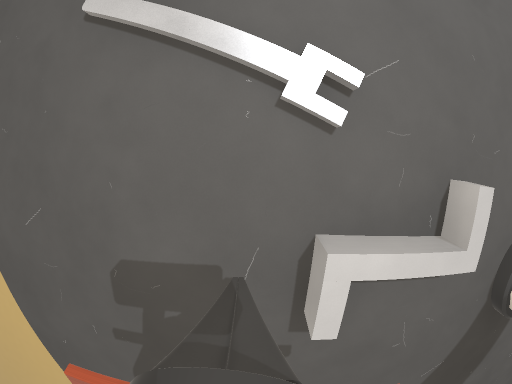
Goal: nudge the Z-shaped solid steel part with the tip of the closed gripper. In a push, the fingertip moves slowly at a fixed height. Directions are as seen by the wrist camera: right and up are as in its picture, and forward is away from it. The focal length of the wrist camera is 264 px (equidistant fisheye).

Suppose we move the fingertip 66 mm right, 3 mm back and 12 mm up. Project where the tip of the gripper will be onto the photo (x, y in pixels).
[355, 264]

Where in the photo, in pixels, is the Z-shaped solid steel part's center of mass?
[404, 255]

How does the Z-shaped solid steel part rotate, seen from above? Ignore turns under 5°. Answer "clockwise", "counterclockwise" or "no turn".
no turn

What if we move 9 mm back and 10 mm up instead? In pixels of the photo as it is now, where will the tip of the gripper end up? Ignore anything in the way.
[237, 274]

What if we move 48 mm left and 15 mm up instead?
[155, 256]

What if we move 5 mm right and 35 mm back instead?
[244, 313]

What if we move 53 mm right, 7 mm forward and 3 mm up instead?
[329, 275]
